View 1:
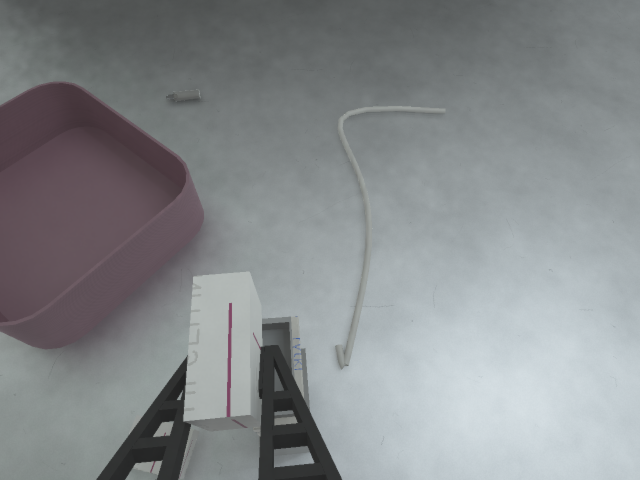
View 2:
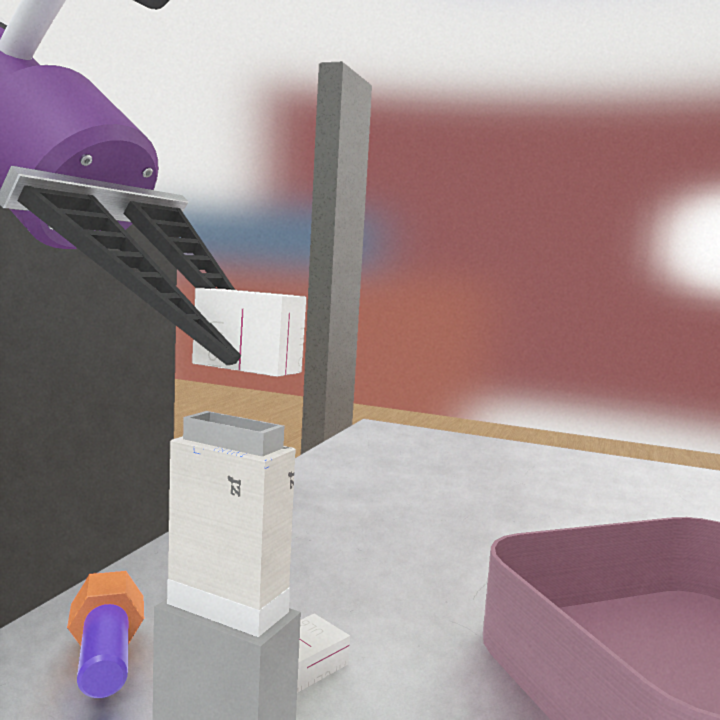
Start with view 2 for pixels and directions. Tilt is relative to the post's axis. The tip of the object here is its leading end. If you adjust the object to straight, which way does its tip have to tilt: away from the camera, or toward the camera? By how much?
Away from the camera, 2 degrees

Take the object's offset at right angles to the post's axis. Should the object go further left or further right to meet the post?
left

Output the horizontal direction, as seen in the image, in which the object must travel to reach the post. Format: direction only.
left

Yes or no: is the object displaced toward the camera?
No

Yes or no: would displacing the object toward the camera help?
Yes

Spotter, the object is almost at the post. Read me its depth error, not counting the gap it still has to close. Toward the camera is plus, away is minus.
-12.0 mm
